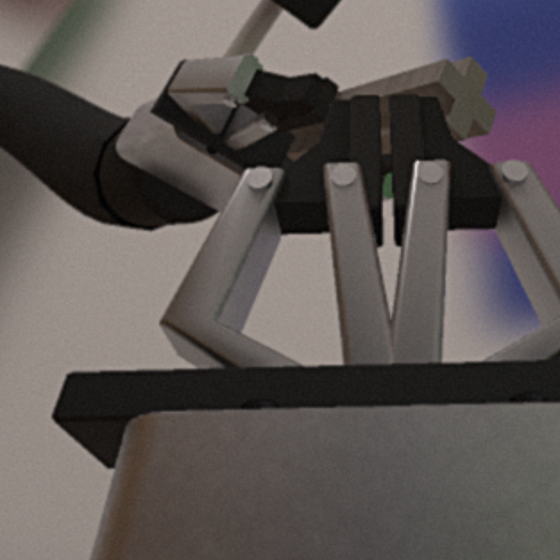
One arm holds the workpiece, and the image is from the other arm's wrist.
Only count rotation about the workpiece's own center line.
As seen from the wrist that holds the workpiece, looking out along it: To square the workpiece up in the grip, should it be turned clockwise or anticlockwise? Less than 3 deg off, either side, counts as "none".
clockwise
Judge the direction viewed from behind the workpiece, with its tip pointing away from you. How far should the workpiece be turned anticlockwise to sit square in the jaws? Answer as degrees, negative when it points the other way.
-7
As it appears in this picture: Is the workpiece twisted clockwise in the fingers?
yes
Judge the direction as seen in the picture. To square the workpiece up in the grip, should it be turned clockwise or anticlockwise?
anticlockwise
